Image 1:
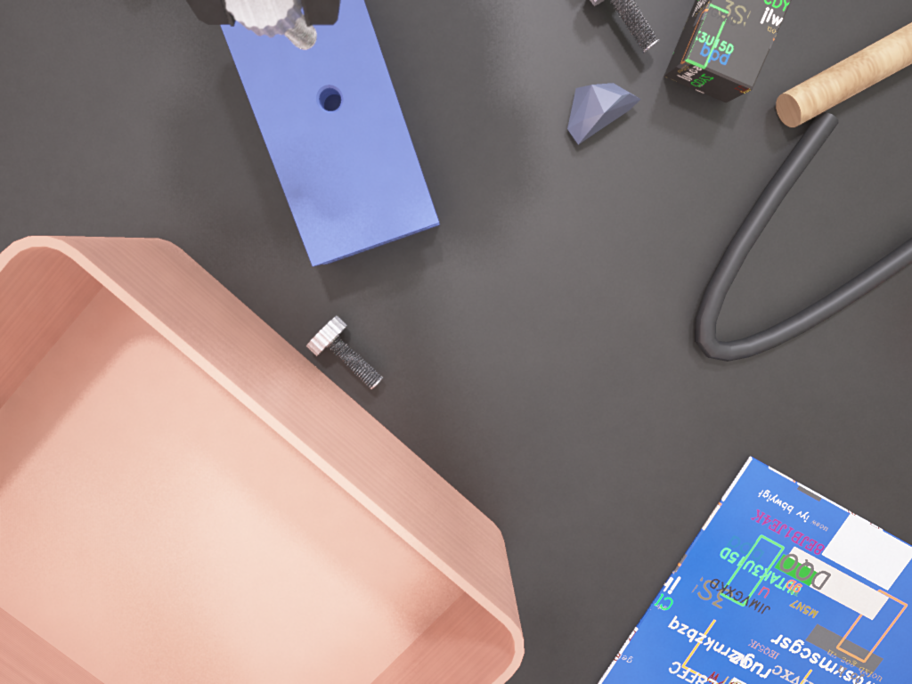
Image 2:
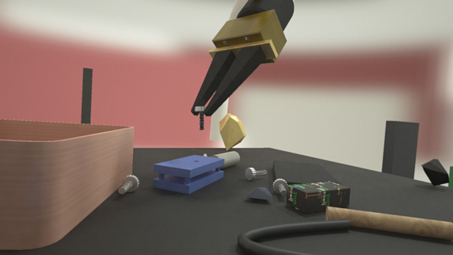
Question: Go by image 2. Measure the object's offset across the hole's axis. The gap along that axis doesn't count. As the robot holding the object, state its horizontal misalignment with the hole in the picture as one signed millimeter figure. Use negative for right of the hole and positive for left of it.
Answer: -5 mm
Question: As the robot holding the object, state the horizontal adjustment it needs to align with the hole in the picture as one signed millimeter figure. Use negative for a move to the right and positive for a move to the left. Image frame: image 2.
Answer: +5 mm
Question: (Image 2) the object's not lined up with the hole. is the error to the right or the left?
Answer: to the right
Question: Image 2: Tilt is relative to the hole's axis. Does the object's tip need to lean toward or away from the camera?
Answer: It needs to lean away from the camera.
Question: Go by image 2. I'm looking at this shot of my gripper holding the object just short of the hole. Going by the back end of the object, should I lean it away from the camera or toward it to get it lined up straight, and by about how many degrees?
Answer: Toward the camera, 3°
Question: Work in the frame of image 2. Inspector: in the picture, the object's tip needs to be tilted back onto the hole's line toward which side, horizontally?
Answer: Left
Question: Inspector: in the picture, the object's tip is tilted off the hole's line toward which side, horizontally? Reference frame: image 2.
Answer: Right
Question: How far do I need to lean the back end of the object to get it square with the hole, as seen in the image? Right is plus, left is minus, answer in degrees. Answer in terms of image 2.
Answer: 4°
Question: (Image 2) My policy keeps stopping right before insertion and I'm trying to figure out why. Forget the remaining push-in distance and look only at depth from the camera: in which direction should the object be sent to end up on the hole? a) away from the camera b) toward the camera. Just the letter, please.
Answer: b
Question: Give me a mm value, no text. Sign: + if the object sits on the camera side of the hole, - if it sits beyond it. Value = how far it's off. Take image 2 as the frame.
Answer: -3
